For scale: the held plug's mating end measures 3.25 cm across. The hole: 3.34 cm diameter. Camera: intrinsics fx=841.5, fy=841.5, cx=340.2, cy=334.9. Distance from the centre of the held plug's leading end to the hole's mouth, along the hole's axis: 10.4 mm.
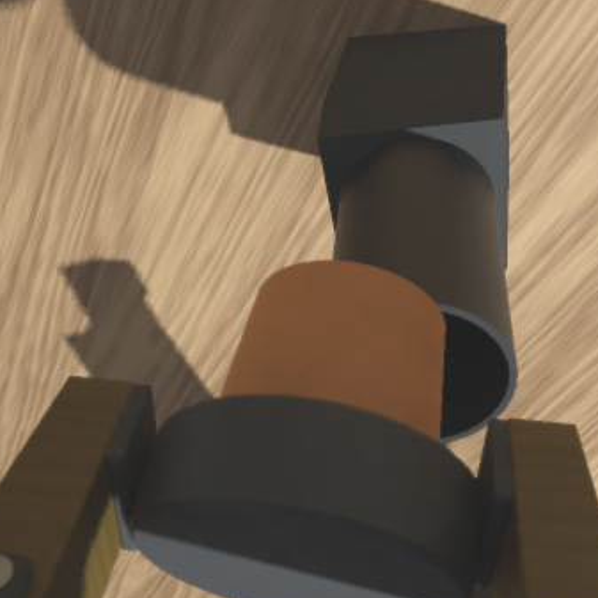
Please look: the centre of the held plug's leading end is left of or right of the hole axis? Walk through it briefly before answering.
Leading end at [349, 319], hole at [416, 379]
Gap along the axis ≈ 10.4 mm
Pushed straight in, it lands at [353, 279]
Its miss has a component of 67.3 px left
Scale that way ≈ 5.76 px/mm
Offset = 67.3 / 5.76 = 11.7 mm
Answer: Left
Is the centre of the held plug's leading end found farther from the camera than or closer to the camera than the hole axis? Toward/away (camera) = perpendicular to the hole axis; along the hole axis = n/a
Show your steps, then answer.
Leading end at [349, 319], hole at [416, 379]
Gap along the axis ≈ 10.4 mm
Pushed straight in, it lands at [353, 279]
Its miss has a component of 97.3 px closer to the camera
Scale that way ≈ 4.33 px/mm
Offset = 97.3 / 4.33 = 22.5 mm
Answer: Closer
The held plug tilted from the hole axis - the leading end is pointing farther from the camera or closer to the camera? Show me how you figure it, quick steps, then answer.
If it were straight, the held plug would be seen about 40° from end-on
It's seen about 57° from end-on
Its back end leans 57 - 40 = 17° farther from the camera, so its leading end points closer to the camera
Answer: Closer
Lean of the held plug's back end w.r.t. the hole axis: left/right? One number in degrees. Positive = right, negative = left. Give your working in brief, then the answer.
Leading end at [349, 319]
30 mm back along its center line: [312, 499]
If it were straight, that would be at [335, 469]
The difference has a component of 24.8 px left
At about 7.48 px/mm, that's 24.8 / 7.48 = 3.3 mm
Its back end leans asin(3.3 / 30) = 6° that way, so its leading end points right
Answer: -6
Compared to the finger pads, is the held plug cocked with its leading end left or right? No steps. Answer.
Right
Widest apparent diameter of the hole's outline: 183 px
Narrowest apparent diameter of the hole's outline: 131 px
